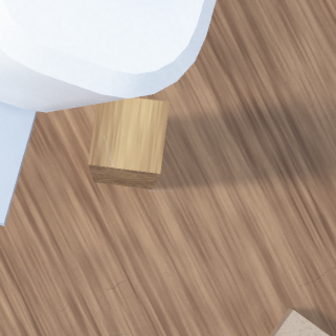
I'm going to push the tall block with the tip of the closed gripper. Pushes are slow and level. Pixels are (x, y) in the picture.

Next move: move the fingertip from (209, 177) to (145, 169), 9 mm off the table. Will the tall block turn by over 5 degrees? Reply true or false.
true
